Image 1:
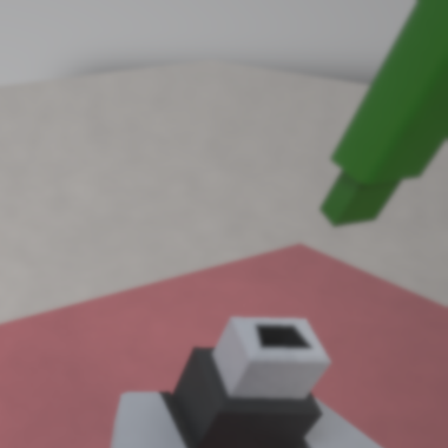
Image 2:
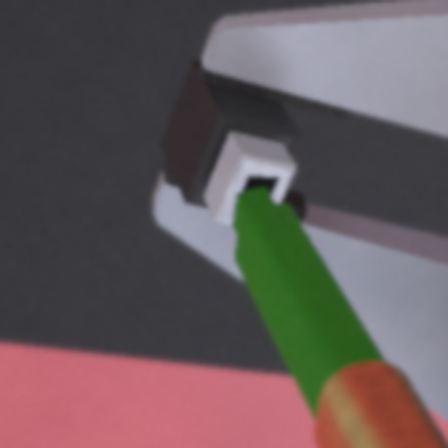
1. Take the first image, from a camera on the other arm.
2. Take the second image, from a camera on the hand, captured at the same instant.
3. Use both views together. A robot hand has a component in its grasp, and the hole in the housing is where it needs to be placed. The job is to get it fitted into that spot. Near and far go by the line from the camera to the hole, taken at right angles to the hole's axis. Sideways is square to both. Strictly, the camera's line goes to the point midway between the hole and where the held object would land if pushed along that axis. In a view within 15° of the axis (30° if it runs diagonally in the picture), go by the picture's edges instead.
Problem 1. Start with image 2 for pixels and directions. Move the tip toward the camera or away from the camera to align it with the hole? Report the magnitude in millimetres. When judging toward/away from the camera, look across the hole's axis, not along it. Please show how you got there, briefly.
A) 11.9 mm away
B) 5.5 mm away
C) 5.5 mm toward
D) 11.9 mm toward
Image 2: tip at [247, 208], hole at [255, 195]
Image 1: tip at [344, 215], hole at [280, 336]
Let g be the gap along the axis, d the offset away from image 2's camera, and s the offset to the right in image 2
s ≈ -1.2 mm
In image 2 it looks 0.7 mm out along the axis: 0.49 g + 0.87 d + 0.01 s = 0.7
In image 1 it looks 12.3 mm out along the axis: 0.77 g - 0.64 d - 0.06 s = 12.3
Solving: g = 11.3 mm, d = -5.5 mm
Final answer: B
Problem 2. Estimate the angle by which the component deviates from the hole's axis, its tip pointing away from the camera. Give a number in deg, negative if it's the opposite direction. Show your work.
If it were straight, the component would be seen about 29° from end-on
It's seen about 31° from end-on
Its tail end leans 31 - 29 = 2° away from the camera, so its tip points toward the camera
Final answer: -2
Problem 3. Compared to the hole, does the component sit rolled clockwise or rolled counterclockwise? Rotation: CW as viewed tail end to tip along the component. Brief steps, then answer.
Across its tip, its midline runs from [233, 208] to [261, 207]
Matched to the hole, that would run from [234, 205] to [260, 211]
So it's rolled about 15° counterclockwise
Final answer: Counterclockwise
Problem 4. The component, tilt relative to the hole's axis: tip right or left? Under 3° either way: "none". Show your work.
Tip at [247, 208]
30 mm back along its center line: [348, 389]
If it were straight, that would be at [337, 387]
The difference has a component of 9.1 px right
At about 14.23 px/mm, that's 9.1 / 14.23 = 0.6 mm
Its tail end leans asin(0.6 / 30) = 1° that way, so its tip points left
Final answer: none
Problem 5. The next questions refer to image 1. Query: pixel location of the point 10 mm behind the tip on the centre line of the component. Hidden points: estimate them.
[406, 115]
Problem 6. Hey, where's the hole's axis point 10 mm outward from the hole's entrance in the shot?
[327, 260]
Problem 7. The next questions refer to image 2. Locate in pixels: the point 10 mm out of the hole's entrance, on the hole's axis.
[279, 240]
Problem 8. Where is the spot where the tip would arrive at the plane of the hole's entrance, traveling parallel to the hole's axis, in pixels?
[223, 158]
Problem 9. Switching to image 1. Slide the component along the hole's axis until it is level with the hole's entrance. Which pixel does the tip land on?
[292, 303]
